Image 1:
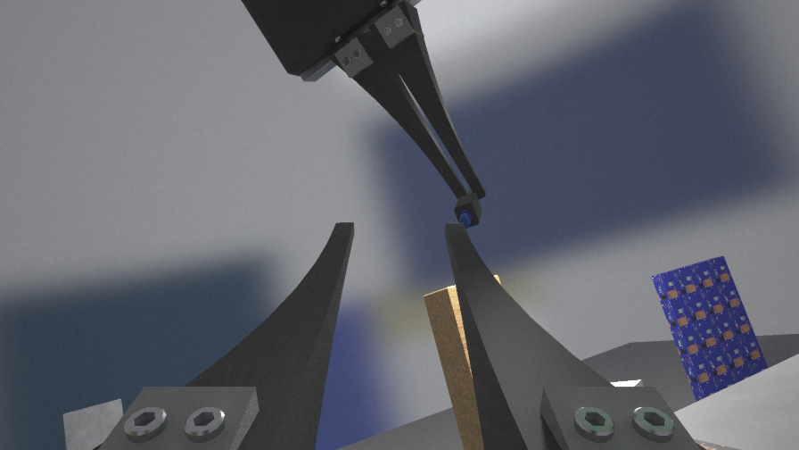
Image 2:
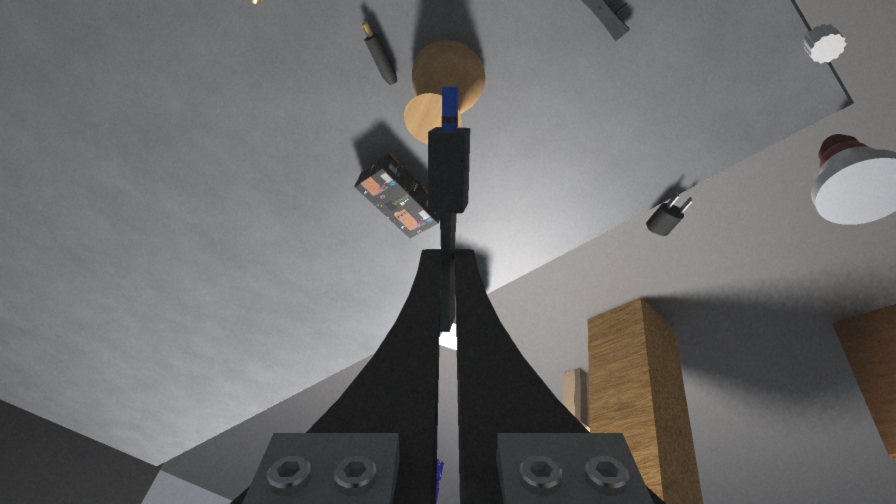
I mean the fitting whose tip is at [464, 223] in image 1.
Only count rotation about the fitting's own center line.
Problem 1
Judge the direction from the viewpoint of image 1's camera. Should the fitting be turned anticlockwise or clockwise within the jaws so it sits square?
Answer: anticlockwise

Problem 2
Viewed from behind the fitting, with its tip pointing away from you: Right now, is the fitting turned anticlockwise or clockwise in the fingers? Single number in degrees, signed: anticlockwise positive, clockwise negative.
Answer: 10

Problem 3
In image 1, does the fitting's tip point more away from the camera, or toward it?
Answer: toward

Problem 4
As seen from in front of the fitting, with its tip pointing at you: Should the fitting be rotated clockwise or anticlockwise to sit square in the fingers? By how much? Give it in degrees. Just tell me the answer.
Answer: 10° anticlockwise

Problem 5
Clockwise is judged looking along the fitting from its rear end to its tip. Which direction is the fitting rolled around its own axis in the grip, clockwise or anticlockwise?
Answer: anticlockwise
